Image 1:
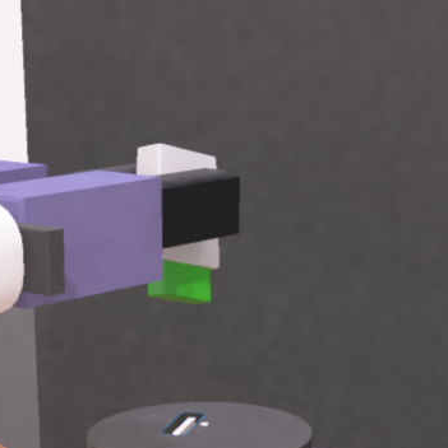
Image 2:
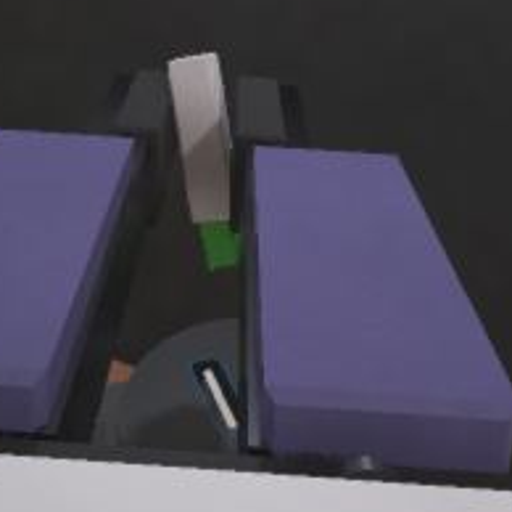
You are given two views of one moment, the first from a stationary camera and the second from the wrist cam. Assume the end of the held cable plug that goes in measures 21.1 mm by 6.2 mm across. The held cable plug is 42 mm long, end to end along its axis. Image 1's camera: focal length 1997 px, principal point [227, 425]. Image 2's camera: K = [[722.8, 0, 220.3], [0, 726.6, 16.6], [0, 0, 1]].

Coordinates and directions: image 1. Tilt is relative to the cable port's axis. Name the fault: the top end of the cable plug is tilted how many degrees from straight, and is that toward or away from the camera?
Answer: 22 degrees away from the camera
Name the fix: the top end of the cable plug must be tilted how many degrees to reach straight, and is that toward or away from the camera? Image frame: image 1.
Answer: 22 degrees toward the camera
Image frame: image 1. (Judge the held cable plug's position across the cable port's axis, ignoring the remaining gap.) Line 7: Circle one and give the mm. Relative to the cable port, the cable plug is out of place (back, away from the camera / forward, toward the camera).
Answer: Back, away from the camera, 2 mm
